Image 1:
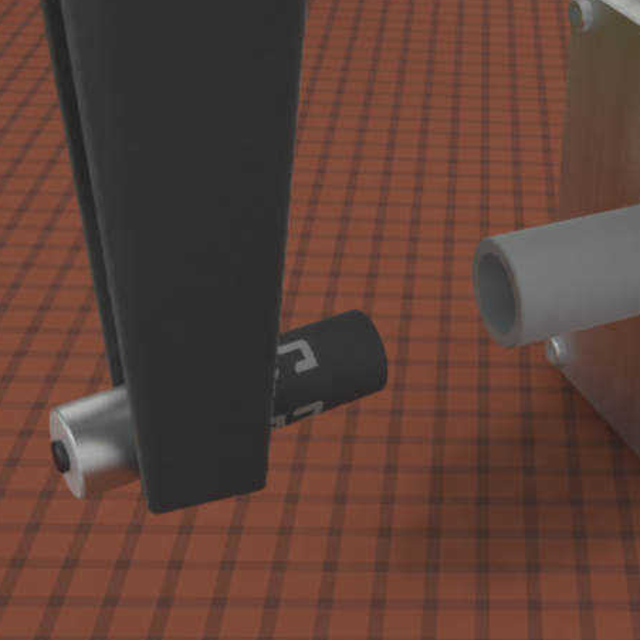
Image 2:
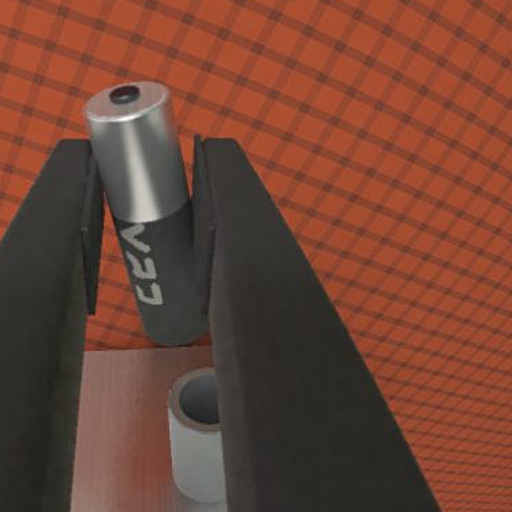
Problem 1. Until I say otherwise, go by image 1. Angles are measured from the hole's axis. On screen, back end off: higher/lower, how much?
Lower, 5°
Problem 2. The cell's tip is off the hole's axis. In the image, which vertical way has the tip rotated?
Up
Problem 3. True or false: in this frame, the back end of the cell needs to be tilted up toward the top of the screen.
True
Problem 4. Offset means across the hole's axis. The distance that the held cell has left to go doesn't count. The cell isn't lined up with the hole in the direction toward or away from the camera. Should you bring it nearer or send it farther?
Farther
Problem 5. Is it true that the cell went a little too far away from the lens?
No
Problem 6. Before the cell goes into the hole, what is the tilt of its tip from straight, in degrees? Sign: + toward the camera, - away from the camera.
-5°
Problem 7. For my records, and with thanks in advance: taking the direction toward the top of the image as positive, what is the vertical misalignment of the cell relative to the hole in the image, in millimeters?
-4 mm
